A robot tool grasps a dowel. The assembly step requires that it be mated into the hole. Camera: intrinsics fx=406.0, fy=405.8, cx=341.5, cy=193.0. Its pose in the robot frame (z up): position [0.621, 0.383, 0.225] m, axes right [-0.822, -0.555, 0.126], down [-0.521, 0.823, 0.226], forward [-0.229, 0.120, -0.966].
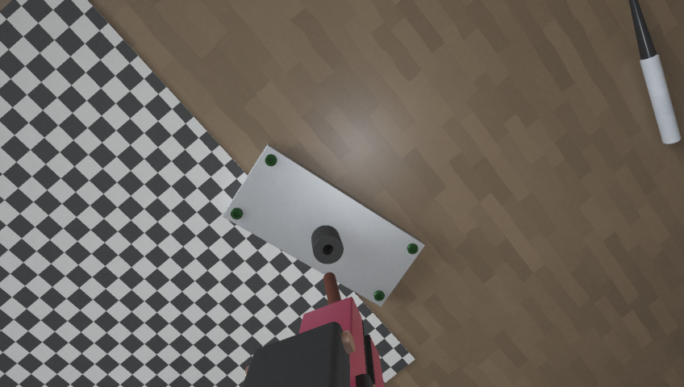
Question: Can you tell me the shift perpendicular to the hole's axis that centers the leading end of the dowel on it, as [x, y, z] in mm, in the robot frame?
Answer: [-1.9, -1.7, 0.0]
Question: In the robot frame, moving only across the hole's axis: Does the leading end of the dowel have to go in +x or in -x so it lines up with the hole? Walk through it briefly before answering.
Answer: Move right ≈ 2.5 mm, along [-0.69, -0.72, 0.00]
Move away from the camera ≈ 0.2 mm, along [-0.72, 0.69, 0.00]
x: 2.5 × -0.69 + 0.2 × -0.72 = -1.9 mm
Answer: -x
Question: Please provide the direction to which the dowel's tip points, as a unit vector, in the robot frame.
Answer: [0.00, 0.00, -1.00]
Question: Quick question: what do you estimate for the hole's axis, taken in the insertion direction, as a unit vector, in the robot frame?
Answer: [0.00, 0.00, -1.00]
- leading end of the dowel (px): (329, 277)
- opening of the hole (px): (328, 250)
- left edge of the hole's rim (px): (323, 251)
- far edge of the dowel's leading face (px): (330, 283)
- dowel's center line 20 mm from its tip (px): (334, 300)
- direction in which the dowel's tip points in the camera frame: [-0.13, -0.23, 0.97]
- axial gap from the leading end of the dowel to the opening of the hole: 31.5 mm
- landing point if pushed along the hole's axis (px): (323, 250)
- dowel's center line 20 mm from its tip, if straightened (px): (334, 300)
